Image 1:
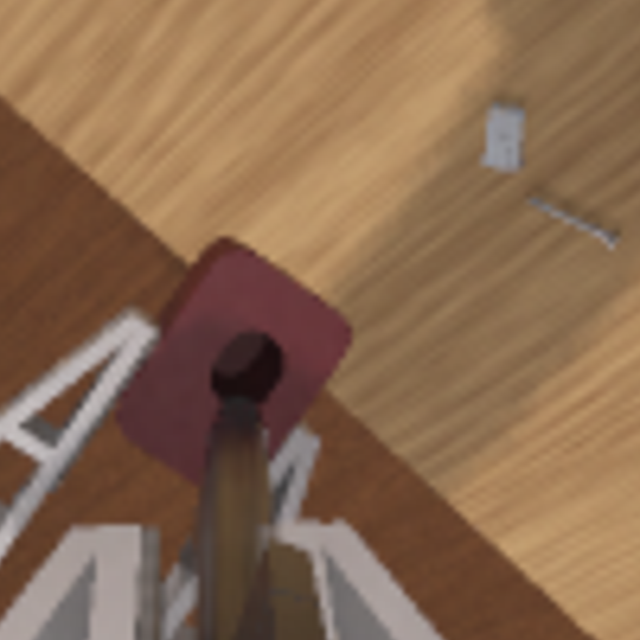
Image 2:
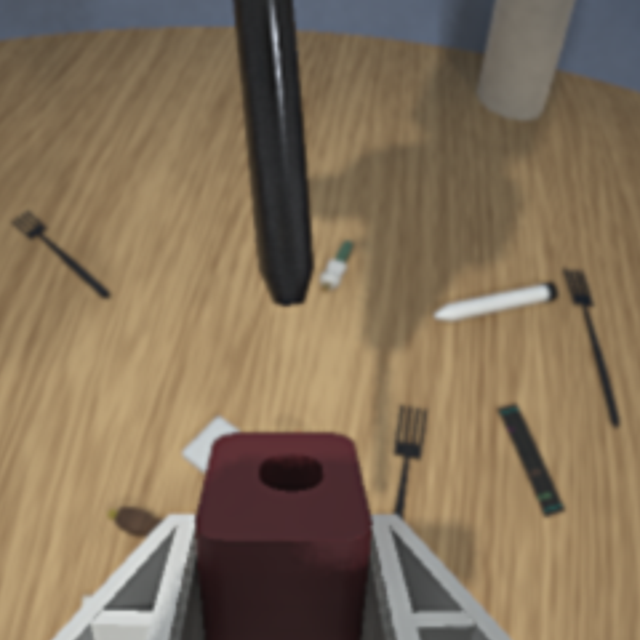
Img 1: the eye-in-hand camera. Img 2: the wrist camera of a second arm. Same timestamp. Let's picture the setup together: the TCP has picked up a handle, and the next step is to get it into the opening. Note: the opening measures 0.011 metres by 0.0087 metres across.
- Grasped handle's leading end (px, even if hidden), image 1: (235, 427)
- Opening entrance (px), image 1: (247, 370)
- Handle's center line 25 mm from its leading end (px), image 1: (234, 459)
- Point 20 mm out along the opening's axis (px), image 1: (258, 392)
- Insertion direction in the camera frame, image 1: [-0.03, -0.18, 0.98]
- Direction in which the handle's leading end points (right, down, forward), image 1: [0.03, -0.14, 0.99]
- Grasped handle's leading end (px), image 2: (288, 301)
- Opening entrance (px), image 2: (291, 471)
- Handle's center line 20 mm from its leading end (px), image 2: (274, 126)
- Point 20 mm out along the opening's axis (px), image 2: (291, 327)
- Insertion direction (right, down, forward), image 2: [0.01, 0.88, 0.48]
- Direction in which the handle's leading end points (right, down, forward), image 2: [0.09, 0.88, 0.47]
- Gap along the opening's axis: 24.3 mm
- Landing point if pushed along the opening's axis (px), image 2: (288, 488)
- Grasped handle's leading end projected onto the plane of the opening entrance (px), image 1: (225, 396)
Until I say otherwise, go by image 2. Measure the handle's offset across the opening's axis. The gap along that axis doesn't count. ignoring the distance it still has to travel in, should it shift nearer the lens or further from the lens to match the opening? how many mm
further from the lens, 4.5 mm
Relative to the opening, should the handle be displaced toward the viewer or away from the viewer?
Away from the viewer
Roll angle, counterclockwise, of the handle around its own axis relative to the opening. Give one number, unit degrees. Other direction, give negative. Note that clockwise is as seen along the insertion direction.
16.9
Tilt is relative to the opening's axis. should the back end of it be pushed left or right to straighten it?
right
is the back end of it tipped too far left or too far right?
left
